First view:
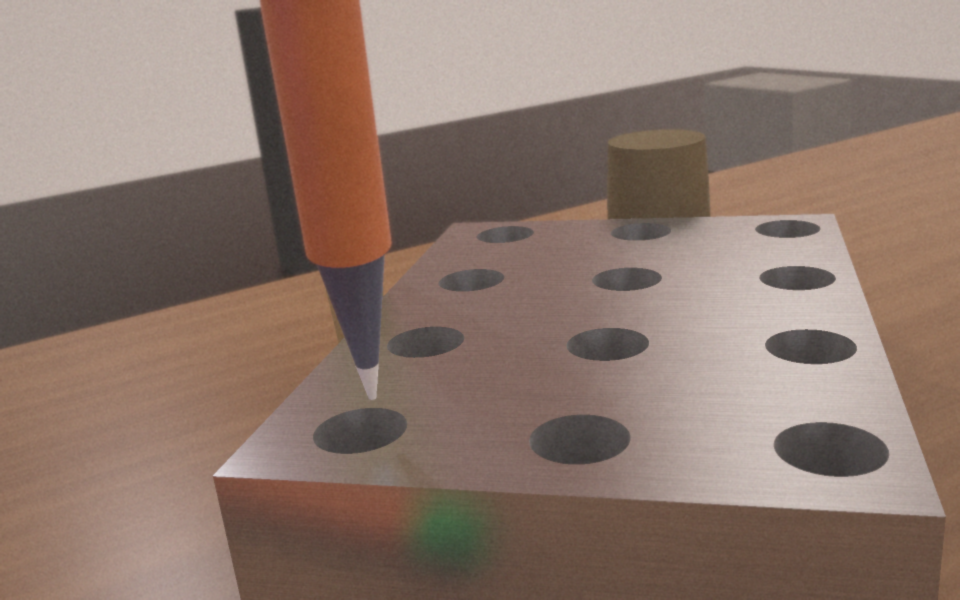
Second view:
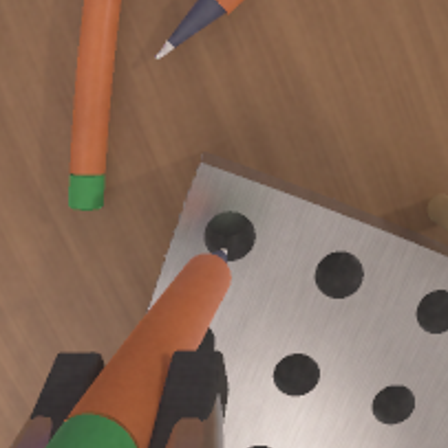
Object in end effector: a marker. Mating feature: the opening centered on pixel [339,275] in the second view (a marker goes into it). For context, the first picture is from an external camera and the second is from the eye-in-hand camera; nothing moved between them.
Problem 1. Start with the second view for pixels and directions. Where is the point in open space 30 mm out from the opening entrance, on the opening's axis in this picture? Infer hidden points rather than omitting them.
[355, 300]
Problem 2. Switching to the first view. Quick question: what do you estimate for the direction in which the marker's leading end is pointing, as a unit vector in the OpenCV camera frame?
[0.07, 0.86, 0.51]
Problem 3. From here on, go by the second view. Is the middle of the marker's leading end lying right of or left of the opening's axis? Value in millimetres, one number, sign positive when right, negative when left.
-34.9
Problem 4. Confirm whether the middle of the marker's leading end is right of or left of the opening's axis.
left
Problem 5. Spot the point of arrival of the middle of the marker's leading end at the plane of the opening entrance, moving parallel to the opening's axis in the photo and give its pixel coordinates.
[224, 245]
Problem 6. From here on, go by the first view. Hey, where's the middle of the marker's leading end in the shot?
[372, 397]
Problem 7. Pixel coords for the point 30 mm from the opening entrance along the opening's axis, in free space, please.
[410, 218]
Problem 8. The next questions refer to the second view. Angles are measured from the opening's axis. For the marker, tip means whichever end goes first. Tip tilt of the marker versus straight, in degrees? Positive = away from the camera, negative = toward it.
+3°
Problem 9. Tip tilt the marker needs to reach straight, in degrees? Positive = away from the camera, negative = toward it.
-3°
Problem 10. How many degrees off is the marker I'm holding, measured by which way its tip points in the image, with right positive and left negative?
10°
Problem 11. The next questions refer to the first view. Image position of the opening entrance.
[425, 341]
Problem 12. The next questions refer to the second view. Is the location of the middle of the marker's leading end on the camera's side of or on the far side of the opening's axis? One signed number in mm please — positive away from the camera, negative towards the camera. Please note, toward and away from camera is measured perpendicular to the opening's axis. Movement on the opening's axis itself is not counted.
-26.3
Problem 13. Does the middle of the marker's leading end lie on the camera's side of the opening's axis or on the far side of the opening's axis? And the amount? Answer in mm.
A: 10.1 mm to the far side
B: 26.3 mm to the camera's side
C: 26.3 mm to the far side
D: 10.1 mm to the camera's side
B
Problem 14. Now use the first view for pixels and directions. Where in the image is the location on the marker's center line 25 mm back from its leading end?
[354, 282]
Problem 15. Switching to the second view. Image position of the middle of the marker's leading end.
[224, 250]
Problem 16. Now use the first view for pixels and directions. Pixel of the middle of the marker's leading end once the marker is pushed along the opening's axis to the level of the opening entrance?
[377, 432]
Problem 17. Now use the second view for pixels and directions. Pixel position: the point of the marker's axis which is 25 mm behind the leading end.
[211, 270]
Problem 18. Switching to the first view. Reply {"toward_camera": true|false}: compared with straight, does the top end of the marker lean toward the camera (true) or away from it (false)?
{"toward_camera": true}
